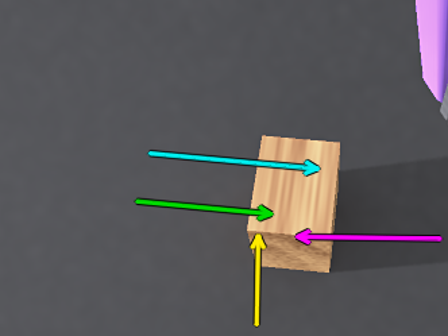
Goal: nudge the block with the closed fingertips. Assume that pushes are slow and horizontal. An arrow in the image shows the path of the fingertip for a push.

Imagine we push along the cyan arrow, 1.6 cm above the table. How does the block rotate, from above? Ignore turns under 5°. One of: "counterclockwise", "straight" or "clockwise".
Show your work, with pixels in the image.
The push goes from (150, 153) to (316, 168).
In the image, it goes mostly right.
The center of mass is at (296, 206).
The push's line passes above the center of mass.
Pushing right, above the center of mass, turns it clockwise.
Answer: clockwise
